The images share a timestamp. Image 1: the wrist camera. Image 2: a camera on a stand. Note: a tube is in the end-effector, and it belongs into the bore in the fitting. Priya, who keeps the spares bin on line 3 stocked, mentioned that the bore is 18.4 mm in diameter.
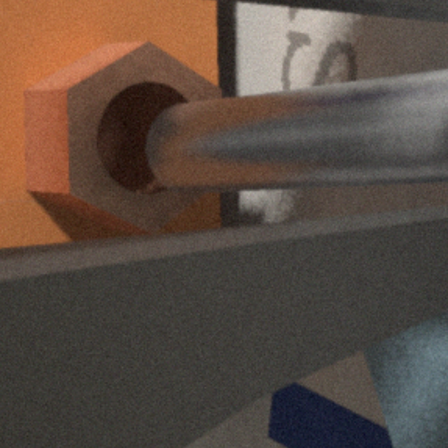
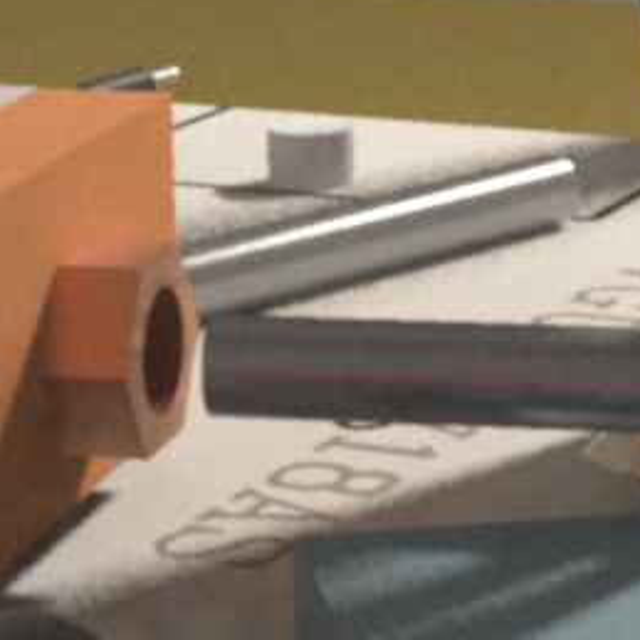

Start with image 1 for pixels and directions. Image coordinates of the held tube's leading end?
(187, 148)

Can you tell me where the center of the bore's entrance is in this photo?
(151, 137)

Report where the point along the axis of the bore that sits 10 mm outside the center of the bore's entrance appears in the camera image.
(188, 138)

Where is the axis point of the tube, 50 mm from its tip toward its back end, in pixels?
(419, 128)

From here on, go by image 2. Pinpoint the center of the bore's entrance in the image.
(163, 350)

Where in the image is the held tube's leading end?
(213, 365)

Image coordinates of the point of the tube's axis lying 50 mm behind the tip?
(569, 377)

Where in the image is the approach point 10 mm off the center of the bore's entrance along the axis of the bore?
(231, 354)

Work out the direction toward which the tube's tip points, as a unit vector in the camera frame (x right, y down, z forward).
[-0.98, 0.00, 0.21]

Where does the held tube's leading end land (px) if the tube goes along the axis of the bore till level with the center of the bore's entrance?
(160, 362)

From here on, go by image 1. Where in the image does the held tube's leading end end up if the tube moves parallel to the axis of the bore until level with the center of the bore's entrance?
(158, 147)

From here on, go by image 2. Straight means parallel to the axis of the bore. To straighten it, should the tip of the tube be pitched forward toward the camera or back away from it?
The tip should be pitched back away from the camera.

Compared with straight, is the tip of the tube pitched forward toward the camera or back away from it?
The tip is pitched forward toward the camera.

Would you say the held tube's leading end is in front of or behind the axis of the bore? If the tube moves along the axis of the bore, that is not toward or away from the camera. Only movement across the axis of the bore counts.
in front

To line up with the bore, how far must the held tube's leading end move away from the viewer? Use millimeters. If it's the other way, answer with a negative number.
+1

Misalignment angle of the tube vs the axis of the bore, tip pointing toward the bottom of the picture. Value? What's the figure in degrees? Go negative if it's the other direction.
+1

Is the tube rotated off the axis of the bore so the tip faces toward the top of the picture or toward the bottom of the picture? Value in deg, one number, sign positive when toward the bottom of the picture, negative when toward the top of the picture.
+1
